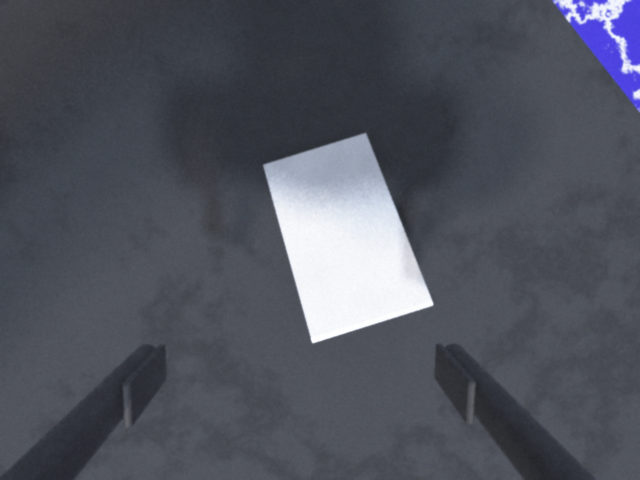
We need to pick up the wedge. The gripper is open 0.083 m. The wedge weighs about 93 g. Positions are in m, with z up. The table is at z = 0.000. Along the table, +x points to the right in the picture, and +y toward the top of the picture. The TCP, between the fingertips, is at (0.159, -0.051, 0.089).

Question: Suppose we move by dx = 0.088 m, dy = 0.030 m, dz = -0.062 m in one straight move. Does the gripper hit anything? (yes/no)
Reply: yes

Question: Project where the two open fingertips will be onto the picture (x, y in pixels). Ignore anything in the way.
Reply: (404, 238) and (579, 240)

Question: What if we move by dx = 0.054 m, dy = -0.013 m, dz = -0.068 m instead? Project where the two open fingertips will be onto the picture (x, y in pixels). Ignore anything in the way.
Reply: (328, 326) and (497, 326)

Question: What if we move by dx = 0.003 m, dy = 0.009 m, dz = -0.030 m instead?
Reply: (201, 304) and (419, 305)

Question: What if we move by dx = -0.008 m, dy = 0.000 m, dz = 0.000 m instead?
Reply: (139, 360) and (409, 359)

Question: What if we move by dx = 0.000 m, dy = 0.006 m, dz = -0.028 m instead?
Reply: (191, 315) and (411, 315)

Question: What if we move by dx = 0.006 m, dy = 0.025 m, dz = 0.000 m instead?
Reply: (182, 281) and (456, 282)

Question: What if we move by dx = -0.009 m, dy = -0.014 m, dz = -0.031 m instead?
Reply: (171, 363) and (385, 362)

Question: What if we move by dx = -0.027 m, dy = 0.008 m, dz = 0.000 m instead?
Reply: (73, 336) and (348, 336)
